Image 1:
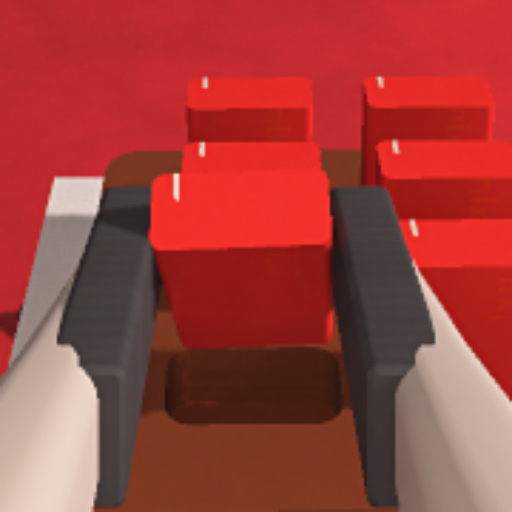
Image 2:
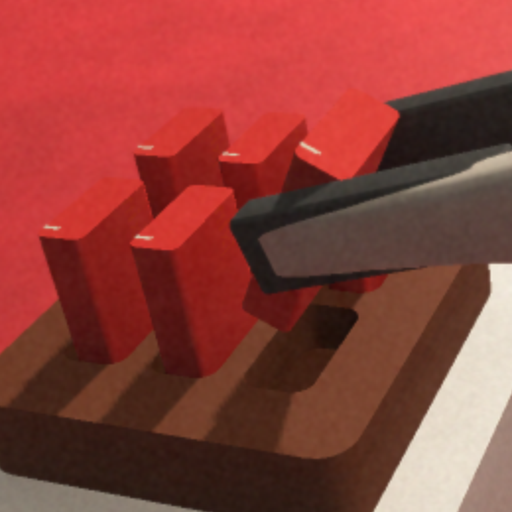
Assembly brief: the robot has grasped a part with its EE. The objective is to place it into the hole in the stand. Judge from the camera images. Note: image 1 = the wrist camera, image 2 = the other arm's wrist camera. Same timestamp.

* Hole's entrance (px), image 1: (253, 384)
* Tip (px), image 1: (255, 311)
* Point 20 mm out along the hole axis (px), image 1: (253, 254)
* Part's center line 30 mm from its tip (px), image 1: (240, 209)
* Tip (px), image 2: (291, 283)
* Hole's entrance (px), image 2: (302, 346)
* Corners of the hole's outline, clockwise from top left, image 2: (299, 302), (364, 310), (306, 395), (236, 384)
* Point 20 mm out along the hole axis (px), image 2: (281, 234)
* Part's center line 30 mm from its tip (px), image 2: (348, 134)
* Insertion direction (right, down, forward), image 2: [0.09, 0.83, 0.54]
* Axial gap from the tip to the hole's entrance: 11.4 mm
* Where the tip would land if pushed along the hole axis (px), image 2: (303, 344)
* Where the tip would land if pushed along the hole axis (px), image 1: (255, 384)

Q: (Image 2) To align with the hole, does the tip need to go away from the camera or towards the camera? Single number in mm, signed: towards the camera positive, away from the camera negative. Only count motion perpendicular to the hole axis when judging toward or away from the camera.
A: +0.3

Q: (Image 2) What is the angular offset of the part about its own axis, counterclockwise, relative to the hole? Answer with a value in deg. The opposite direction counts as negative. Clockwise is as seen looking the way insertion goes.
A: -1

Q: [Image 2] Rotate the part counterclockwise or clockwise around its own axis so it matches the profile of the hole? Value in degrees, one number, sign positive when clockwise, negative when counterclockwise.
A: -1

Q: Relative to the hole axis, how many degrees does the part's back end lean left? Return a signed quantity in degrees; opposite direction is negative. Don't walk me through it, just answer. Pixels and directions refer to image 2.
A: -22

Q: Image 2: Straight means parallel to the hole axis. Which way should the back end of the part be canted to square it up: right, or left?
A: It should be canted left.

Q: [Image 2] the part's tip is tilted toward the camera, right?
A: no

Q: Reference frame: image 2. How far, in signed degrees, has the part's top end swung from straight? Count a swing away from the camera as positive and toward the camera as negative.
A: -18°

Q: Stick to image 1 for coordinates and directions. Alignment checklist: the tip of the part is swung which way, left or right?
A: right

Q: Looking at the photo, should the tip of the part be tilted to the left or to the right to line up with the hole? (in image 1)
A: To the left.
